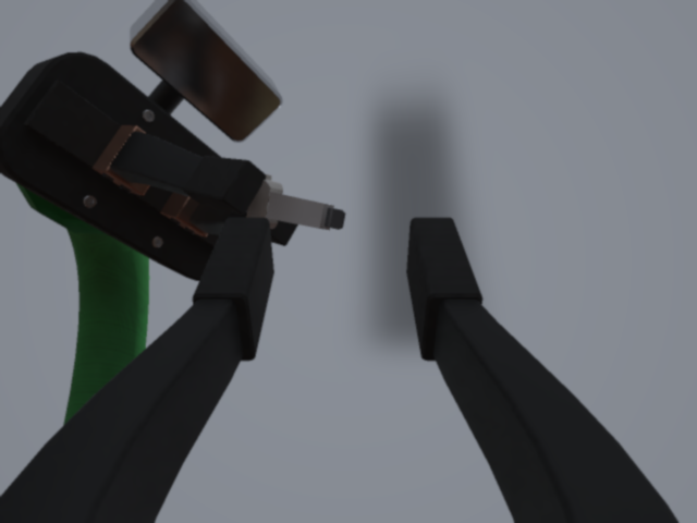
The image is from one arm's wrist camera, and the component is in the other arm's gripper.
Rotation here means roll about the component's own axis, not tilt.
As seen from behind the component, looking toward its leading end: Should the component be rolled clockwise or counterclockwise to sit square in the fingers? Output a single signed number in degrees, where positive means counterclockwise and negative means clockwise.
24
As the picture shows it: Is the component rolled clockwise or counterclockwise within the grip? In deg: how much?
24° counterclockwise
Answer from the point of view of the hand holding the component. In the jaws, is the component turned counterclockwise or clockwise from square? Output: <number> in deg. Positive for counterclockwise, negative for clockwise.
-24
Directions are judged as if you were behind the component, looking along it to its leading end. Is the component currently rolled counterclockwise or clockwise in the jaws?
clockwise
